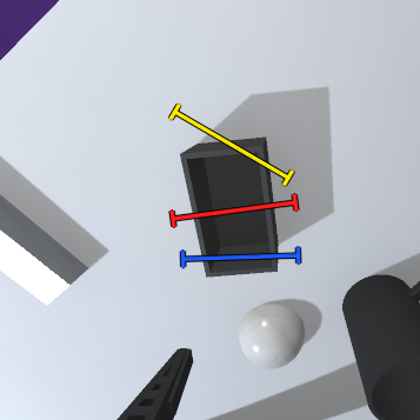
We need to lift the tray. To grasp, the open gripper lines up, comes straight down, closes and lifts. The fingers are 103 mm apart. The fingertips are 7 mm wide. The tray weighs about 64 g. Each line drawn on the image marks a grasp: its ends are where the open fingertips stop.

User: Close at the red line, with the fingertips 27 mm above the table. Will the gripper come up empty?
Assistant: No
